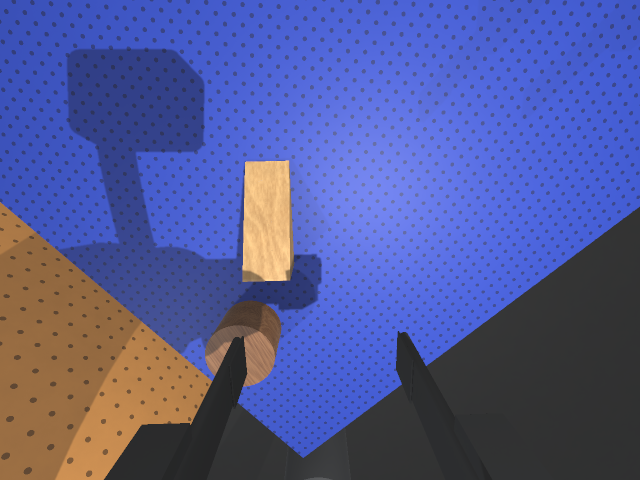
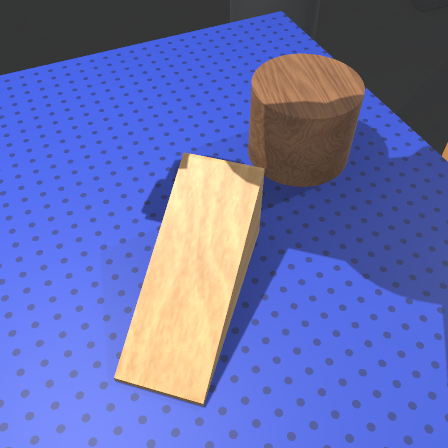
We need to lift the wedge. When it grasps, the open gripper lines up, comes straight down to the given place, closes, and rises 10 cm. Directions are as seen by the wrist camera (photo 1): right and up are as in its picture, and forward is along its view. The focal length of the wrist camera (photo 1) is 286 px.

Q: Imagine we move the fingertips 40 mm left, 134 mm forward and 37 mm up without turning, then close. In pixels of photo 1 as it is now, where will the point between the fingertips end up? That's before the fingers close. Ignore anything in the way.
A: (279, 260)

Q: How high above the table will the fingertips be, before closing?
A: 22 mm

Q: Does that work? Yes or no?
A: Yes
